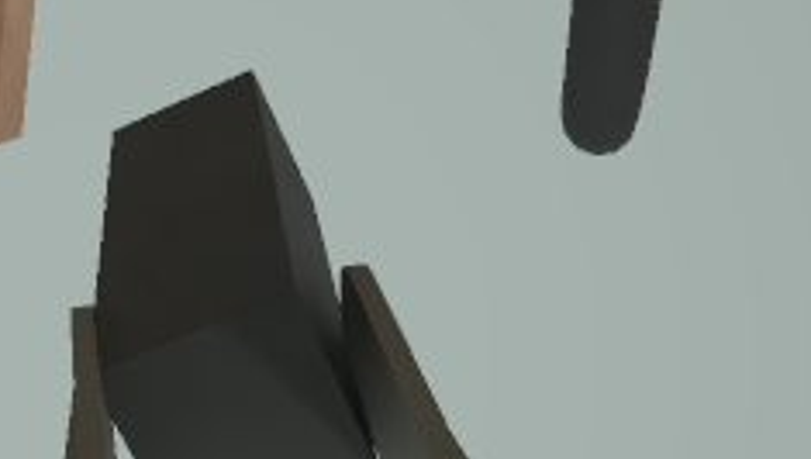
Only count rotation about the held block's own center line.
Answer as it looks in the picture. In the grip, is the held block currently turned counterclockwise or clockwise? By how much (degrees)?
18° counterclockwise
